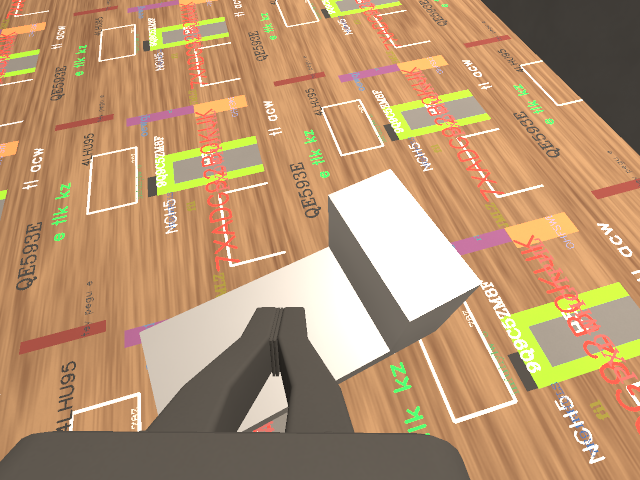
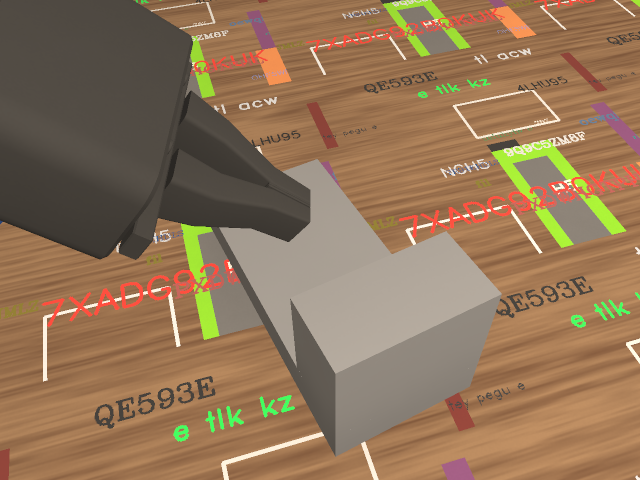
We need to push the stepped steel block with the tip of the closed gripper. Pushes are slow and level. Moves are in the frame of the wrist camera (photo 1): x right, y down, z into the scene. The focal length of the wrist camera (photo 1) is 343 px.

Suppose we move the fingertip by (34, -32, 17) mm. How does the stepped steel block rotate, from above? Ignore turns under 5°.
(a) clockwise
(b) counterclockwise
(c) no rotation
c

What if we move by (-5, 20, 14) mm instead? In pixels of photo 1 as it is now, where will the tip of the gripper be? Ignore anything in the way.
(273, 365)

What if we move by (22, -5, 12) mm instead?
(340, 304)

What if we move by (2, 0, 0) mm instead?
(287, 324)

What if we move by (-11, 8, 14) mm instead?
(258, 335)
